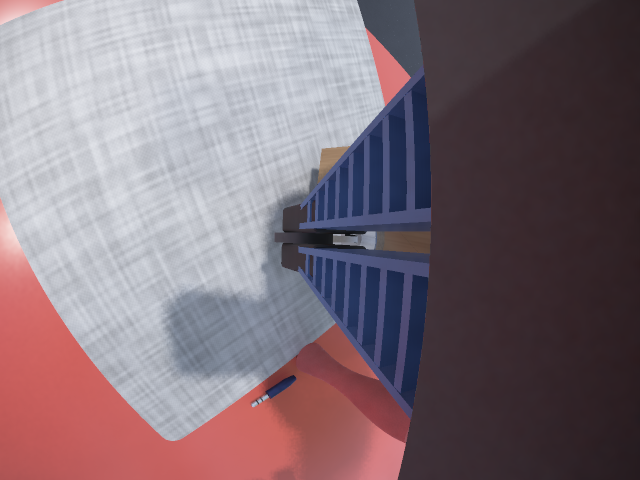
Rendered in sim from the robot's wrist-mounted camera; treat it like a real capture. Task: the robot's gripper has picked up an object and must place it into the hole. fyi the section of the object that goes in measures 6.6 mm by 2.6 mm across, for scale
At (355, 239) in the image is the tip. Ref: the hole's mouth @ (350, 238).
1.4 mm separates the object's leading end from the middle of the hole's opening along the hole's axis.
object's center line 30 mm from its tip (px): (302, 238)
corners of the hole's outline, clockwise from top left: (345, 233), (357, 235), (356, 243), (344, 240)
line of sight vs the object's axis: 41 degrees
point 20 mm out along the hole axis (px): (317, 236)
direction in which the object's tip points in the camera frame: [0.75, 0.02, 0.66]
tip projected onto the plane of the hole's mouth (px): (357, 239)

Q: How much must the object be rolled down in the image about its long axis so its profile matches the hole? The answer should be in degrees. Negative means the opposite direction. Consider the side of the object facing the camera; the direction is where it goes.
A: +8

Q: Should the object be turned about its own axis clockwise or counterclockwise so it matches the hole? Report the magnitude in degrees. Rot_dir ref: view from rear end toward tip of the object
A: clockwise, 8 degrees

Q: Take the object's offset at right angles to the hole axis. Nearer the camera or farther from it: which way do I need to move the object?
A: Farther from it.

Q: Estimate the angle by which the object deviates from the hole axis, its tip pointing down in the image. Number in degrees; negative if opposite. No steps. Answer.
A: 0
